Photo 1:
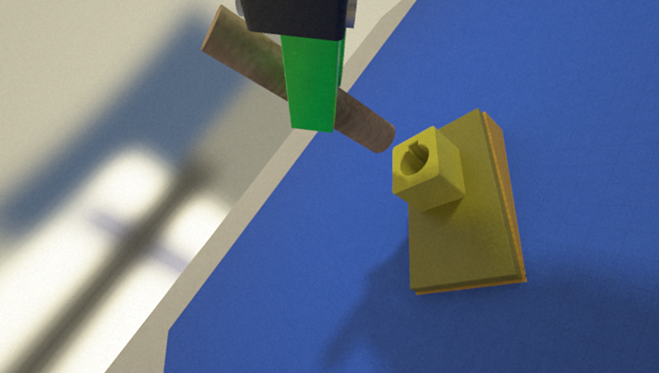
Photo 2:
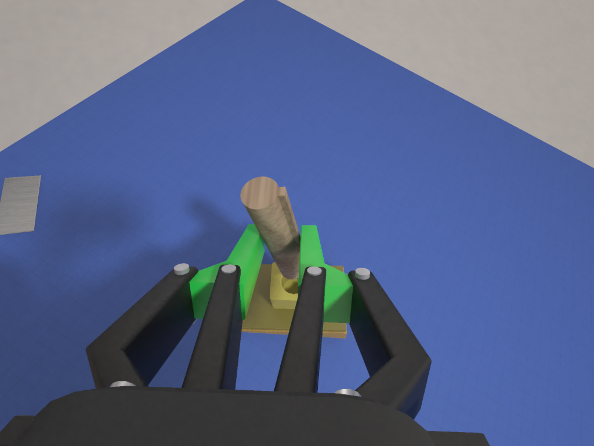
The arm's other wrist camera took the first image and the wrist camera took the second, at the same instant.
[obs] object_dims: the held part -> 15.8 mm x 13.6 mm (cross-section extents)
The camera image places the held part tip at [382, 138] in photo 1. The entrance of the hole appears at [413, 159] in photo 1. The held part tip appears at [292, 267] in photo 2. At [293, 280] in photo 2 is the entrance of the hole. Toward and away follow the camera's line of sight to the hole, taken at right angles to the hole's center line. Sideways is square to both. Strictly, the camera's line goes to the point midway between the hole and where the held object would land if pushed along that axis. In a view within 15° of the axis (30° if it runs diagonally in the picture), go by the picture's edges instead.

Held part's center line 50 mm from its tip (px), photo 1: [280, 72]
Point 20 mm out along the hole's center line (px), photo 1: [383, 136]
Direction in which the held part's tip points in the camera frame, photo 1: [0.76, 0.33, 0.56]
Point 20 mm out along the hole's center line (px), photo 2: [293, 269]
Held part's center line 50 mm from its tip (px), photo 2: [273, 223]
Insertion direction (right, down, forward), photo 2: [0.01, 0.49, 0.87]
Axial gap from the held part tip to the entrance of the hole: 20 mm
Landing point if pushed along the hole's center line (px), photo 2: [293, 279]
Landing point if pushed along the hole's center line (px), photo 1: [411, 161]

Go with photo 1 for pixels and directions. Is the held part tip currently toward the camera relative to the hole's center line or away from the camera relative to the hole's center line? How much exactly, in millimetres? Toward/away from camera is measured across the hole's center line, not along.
0 mm

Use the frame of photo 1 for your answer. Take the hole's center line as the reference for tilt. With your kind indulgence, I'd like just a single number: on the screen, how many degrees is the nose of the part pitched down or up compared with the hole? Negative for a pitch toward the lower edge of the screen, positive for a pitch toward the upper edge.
+4°

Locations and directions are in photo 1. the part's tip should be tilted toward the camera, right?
yes

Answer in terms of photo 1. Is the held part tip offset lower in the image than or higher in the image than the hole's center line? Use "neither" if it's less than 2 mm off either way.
neither

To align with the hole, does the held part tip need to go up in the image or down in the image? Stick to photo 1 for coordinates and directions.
Up
